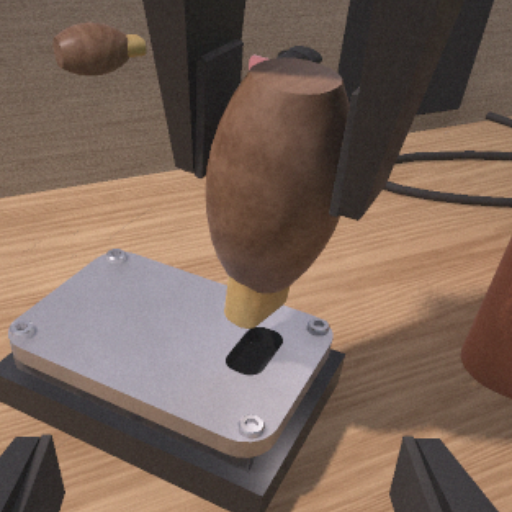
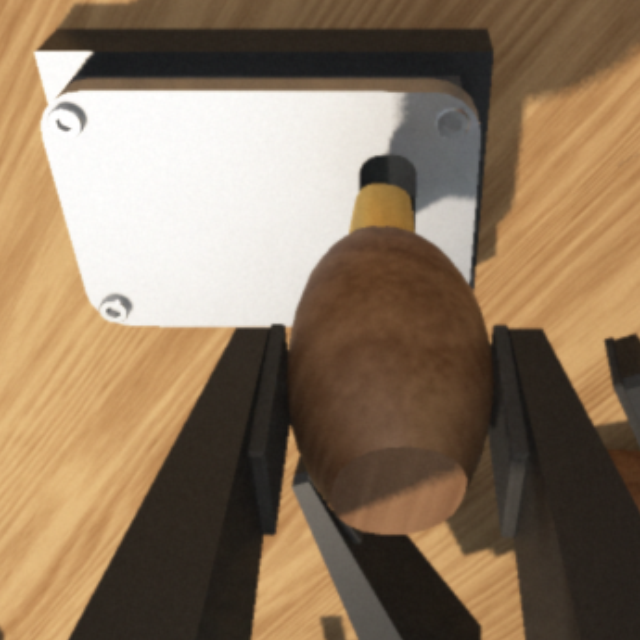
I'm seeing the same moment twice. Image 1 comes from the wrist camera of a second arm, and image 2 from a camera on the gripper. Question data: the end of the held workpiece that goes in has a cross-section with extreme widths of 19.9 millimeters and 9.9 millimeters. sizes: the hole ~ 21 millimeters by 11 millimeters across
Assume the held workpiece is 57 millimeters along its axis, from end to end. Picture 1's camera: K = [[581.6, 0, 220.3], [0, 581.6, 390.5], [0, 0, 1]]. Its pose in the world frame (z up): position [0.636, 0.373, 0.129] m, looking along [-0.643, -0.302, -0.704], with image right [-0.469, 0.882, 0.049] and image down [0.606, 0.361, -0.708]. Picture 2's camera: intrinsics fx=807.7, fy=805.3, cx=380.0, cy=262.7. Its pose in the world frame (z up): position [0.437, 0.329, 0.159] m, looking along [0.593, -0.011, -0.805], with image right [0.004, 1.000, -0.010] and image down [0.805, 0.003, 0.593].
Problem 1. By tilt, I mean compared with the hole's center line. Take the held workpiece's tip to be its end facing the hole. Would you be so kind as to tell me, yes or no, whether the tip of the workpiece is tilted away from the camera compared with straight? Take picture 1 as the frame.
Yes
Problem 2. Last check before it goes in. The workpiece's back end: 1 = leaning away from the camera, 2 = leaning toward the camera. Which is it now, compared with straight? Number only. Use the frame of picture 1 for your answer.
2
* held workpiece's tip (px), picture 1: (256, 307)
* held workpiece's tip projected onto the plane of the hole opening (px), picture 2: (377, 192)
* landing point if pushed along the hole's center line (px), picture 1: (251, 342)
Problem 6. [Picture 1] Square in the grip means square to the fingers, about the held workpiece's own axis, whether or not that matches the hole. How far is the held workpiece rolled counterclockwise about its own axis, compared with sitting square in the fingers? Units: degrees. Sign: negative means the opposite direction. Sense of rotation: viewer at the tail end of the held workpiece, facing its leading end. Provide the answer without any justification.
-11.1
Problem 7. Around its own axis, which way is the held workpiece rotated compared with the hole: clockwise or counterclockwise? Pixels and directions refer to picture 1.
clockwise
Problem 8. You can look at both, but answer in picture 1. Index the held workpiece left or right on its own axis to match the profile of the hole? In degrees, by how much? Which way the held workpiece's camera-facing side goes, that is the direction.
11.1° right
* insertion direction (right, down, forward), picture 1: [-0.05, 0.71, 0.70]
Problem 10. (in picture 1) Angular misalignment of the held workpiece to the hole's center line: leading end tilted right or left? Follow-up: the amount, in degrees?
2.7° left
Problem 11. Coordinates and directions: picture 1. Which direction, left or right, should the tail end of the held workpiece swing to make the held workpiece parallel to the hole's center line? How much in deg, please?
2.7° left
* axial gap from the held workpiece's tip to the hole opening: 1.24 cm
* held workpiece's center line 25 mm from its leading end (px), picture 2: (384, 320)
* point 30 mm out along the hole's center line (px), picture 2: (387, 298)
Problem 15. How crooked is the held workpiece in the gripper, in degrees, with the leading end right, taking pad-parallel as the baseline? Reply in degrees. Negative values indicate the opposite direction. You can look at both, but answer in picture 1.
-3.6
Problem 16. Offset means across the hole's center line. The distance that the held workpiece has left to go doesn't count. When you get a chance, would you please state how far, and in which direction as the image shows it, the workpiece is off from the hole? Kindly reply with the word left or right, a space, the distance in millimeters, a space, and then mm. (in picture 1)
left 1.1 mm
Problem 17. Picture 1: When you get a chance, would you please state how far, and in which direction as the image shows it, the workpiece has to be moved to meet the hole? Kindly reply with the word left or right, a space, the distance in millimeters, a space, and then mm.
right 1.1 mm
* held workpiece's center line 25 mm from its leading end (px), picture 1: (270, 223)
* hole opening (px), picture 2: (387, 202)
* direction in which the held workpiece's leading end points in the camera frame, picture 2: [-0.05, -0.62, 0.79]
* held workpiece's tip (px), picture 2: (376, 227)
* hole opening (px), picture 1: (254, 349)
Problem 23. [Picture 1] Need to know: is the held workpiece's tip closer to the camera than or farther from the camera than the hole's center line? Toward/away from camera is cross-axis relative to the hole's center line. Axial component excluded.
farther
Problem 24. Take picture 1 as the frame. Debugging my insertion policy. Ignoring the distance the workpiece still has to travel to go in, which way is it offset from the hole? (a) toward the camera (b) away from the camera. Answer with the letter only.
b
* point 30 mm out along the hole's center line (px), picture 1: (266, 254)
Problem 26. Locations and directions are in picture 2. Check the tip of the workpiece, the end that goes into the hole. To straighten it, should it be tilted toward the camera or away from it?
Away from it
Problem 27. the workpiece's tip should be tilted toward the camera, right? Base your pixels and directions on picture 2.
no
